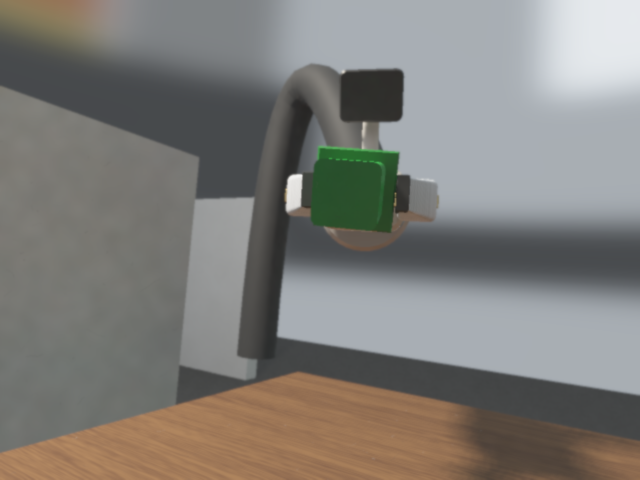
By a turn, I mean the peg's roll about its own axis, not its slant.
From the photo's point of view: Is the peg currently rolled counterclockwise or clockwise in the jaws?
Clockwise
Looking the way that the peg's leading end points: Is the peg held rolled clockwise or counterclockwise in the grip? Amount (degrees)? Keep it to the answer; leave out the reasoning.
Counterclockwise, 3°
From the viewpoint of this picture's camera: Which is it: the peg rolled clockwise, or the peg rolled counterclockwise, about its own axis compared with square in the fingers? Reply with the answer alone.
Clockwise
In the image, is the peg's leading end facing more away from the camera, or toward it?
Toward
